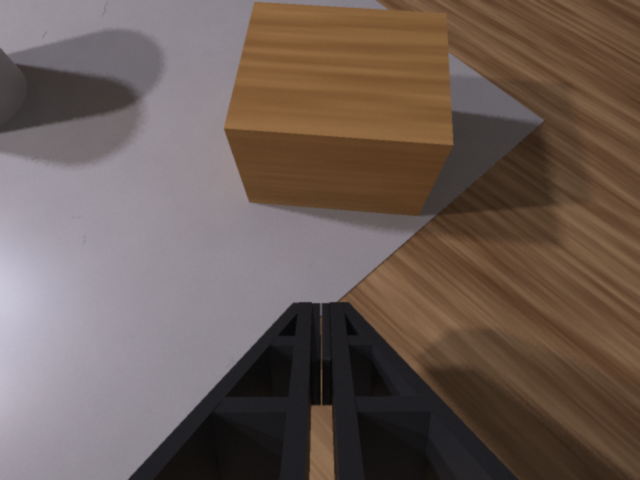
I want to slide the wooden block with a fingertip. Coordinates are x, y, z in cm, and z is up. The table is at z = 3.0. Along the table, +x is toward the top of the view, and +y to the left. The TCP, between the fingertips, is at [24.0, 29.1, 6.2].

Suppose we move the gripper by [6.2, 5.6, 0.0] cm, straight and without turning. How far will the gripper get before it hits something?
All the way
